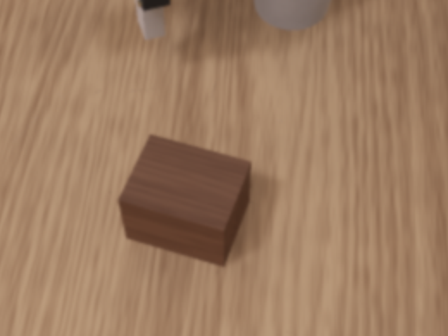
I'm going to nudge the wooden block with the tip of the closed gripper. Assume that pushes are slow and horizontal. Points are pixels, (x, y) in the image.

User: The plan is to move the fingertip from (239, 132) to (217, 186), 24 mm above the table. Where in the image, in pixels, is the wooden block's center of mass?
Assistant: (187, 200)

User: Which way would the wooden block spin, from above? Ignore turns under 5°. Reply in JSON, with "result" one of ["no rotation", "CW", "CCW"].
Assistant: {"result": "CW"}
